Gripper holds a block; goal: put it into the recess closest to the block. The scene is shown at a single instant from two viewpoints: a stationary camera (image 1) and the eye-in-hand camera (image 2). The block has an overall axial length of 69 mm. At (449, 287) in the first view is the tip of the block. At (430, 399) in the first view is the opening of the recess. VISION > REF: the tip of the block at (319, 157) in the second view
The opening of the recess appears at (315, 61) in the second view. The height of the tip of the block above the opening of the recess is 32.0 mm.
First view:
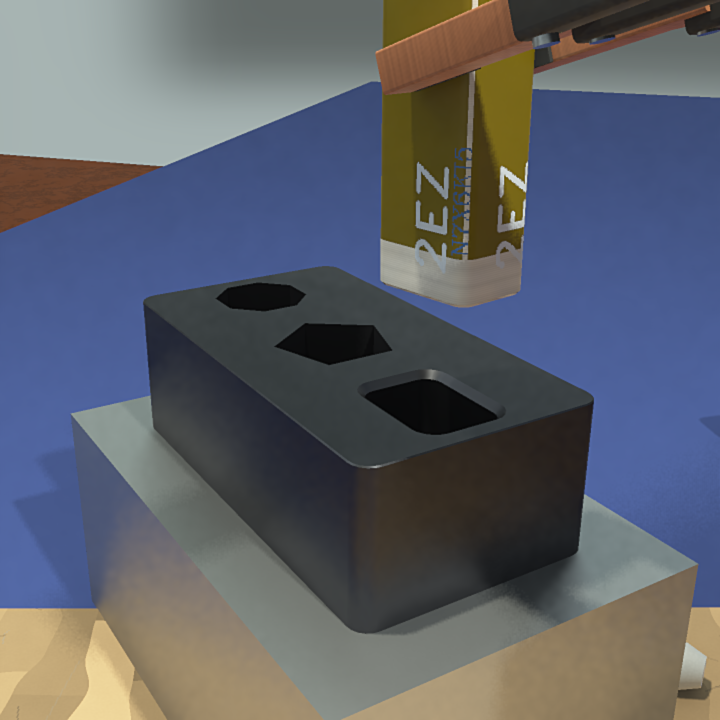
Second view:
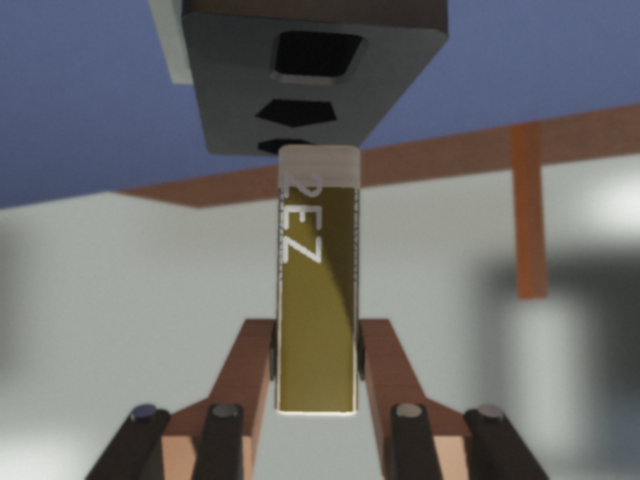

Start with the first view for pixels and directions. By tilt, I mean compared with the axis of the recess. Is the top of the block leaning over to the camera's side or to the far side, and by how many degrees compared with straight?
To the far side, 2 degrees.
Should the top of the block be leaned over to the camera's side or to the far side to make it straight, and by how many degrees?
To the camera's side, 2 degrees.
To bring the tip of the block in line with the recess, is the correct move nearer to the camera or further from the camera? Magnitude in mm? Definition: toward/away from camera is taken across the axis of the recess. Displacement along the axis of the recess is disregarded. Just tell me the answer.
4.8 mm further
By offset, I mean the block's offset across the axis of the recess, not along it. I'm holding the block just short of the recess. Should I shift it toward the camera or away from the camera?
I should shift it away from the camera.
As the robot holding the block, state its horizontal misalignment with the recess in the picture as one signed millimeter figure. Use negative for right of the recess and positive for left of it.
-3.6 mm
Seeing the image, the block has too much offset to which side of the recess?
The right
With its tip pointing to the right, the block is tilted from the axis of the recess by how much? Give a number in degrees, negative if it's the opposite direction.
0
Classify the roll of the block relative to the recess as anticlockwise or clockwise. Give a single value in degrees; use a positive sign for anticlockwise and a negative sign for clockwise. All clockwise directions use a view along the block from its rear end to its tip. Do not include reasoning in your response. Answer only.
9
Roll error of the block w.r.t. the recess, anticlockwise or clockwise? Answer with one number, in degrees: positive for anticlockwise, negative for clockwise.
9
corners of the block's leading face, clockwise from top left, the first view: (378, 282), (437, 268), (522, 292), (462, 309)
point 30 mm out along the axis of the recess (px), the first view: (434, 288)
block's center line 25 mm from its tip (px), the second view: (318, 243)
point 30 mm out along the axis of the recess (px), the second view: (316, 156)
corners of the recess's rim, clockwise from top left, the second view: (281, 32), (366, 38), (343, 83), (273, 79)
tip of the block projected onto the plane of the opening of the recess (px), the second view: (318, 52)
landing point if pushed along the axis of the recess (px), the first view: (443, 408)
